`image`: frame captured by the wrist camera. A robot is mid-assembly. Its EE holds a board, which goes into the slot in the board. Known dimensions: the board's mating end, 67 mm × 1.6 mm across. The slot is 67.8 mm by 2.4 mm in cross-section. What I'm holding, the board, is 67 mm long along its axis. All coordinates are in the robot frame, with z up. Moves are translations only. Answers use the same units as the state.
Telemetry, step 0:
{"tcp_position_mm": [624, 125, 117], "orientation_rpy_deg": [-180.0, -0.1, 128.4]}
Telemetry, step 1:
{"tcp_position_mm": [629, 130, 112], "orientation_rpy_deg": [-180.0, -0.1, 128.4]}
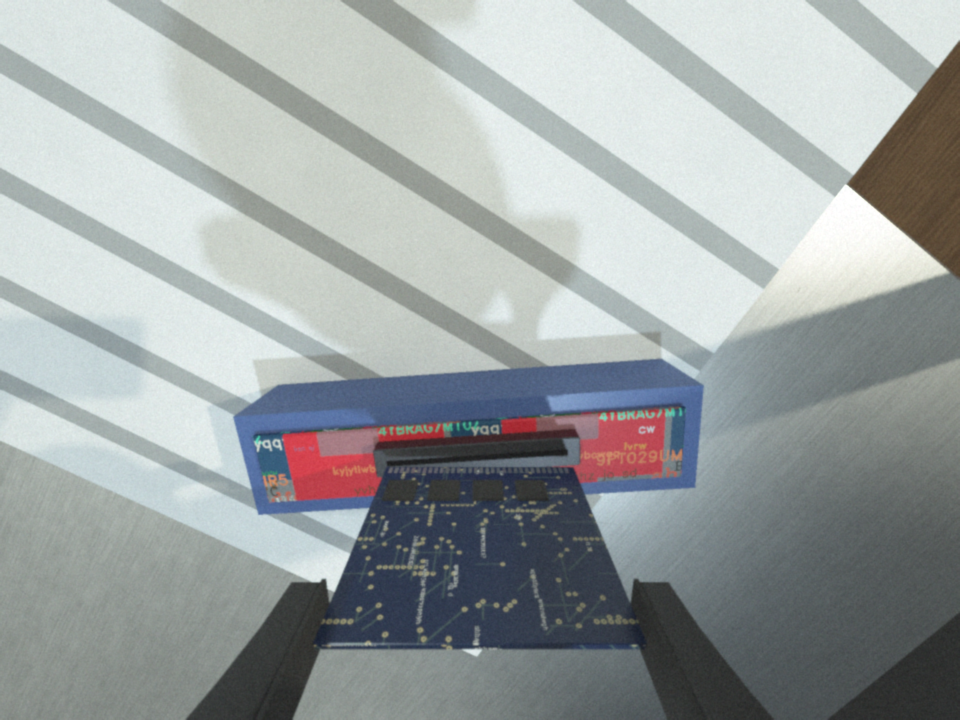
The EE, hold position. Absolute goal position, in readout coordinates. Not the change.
[629, 130, 112]

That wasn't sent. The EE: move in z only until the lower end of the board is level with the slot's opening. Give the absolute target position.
[629, 130, 106]
